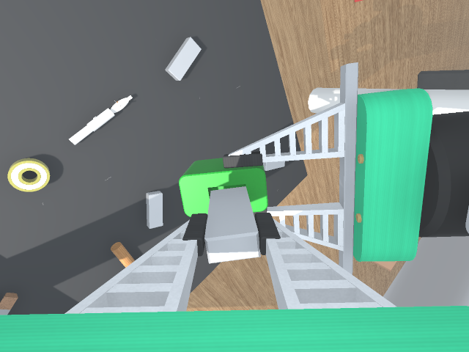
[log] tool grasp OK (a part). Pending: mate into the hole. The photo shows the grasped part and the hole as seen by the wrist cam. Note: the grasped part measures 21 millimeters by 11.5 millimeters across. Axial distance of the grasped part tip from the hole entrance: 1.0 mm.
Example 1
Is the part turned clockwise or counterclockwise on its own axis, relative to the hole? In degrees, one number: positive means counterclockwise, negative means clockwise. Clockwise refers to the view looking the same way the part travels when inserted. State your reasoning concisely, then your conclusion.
Across its leading end, its midline runs from [213, 198] to [245, 194]
Matched to the hole, that would run from [213, 198] to [245, 194]
So it's rolled about 0°
Answer: 0

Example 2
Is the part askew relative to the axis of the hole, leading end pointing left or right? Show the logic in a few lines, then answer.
Leading end at [229, 196]
50 mm back along its center line: [232, 241]
If it were straight, that would be at [220, 243]
The difference has a component of 11.3 px right
At about 2.43 px/mm, that's 11.3 / 2.43 = 4.7 mm
Its rear end leans asin(4.7 / 50) = 5° that way, so its leading end points left
Answer: left

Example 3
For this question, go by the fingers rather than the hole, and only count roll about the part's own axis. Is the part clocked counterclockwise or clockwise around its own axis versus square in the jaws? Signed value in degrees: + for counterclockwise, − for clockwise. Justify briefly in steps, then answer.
Across its leading end, its midline runs from [213, 198] to [245, 194]
Square in the fingers, that would run from [213, 197] to [245, 196]
So it's rolled about 6° counterclockwise
Answer: 6

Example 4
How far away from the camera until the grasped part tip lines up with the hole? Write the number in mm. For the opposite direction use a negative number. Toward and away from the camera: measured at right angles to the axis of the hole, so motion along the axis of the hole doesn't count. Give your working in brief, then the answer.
Leading end at [229, 196], hole at [228, 196]
Gap along the axis ≈ 1.0 mm
Pushed straight in, it lands at [229, 196]
Its miss has a component of 0.5 px towards the camera
Scale that way ≈ 1.52 px/mm
Offset = 0.5 / 1.52 = 0.3 mm
Answer: 0.3

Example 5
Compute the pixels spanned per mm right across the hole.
1.6

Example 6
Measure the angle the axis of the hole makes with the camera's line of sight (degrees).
23°

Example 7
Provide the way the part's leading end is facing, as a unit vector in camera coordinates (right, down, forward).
[-0.05, -0.29, 0.96]
